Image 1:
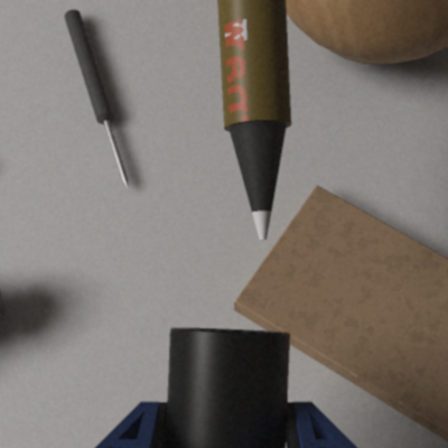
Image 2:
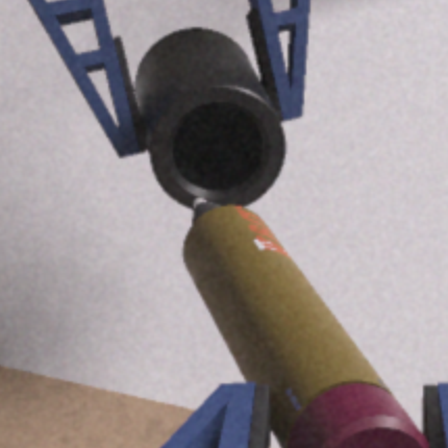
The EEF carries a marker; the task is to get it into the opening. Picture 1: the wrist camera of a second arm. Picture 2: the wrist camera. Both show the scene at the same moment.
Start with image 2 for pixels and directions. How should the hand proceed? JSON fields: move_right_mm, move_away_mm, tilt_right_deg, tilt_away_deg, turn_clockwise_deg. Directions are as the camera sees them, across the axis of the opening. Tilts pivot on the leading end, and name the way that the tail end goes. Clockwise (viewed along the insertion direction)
{"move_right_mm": 7.2, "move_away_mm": 0.0, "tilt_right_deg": -6, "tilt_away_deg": 3, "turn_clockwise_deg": 0}
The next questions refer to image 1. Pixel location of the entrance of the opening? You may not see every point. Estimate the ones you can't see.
(230, 330)
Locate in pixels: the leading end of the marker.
(263, 239)
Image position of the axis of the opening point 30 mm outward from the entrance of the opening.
(235, 207)
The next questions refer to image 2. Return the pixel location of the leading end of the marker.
(198, 202)
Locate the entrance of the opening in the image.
(218, 151)
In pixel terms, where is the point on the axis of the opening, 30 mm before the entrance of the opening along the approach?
(238, 206)
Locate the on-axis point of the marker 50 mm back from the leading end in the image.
(257, 295)
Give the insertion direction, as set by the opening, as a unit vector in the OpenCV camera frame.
[-0.22, -0.41, 0.88]
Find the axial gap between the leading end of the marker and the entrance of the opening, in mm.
23 mm
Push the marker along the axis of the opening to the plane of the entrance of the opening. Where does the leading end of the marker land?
(186, 161)
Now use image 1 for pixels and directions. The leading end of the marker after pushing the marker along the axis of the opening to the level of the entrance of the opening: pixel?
(259, 331)
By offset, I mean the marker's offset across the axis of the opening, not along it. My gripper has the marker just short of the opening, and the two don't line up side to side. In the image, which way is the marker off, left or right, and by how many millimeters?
Right, 7 mm
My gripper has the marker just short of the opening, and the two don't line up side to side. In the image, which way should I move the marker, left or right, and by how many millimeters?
Left, 7 mm
